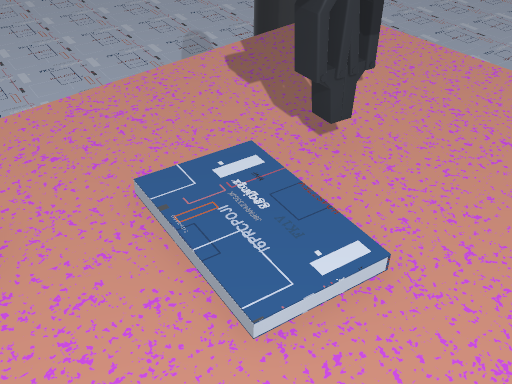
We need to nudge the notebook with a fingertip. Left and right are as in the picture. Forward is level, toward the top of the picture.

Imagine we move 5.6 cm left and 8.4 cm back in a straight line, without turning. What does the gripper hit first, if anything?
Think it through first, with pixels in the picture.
Path of the gripper's tip: (331, 114) to (249, 183)
Height above the table: 2.2 cm to 2.2 cm
Nothing is in the way.
Answer: Nothing
